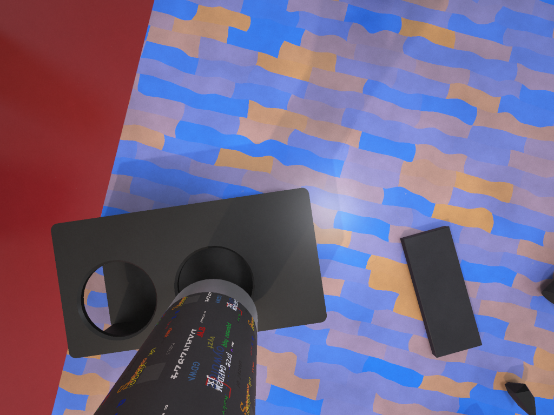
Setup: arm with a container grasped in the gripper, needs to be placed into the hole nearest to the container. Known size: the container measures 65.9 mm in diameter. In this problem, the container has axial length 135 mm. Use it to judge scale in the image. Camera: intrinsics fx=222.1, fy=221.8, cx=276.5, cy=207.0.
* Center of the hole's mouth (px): [214, 286]
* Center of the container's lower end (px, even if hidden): [214, 318]
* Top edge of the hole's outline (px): [214, 248]
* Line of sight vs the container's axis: 36 degrees
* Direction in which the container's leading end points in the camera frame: [-0.07, -0.15, 0.99]
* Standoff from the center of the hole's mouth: 30 mm
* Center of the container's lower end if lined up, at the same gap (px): [203, 299]
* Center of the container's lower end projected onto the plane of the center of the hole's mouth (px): [223, 301]
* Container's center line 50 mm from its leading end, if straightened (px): [187, 365]
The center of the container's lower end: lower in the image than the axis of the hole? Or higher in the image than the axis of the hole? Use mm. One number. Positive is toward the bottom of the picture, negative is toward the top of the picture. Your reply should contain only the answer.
+14
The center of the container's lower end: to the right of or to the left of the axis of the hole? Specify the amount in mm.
Right, 8 mm
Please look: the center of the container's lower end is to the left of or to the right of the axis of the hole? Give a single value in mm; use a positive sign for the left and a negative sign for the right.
-8
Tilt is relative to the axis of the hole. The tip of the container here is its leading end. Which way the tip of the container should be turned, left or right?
It should be turned to the right.
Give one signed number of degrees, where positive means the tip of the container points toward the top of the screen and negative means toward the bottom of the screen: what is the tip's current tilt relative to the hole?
8
